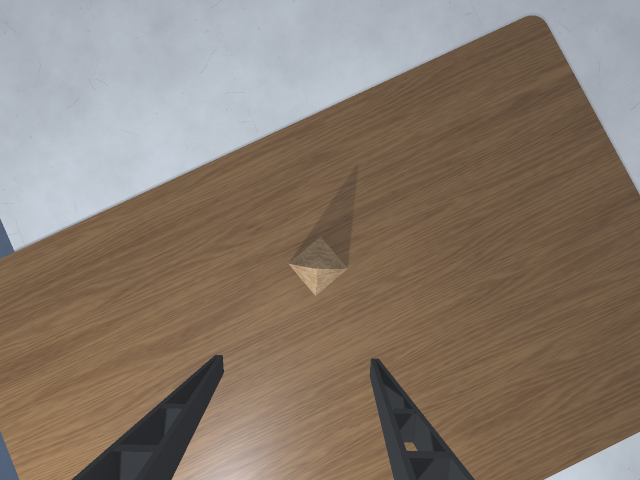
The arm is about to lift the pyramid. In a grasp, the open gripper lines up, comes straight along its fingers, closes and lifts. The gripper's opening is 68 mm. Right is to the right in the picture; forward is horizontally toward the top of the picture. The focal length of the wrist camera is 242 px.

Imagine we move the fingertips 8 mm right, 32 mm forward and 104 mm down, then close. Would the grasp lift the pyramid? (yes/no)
no
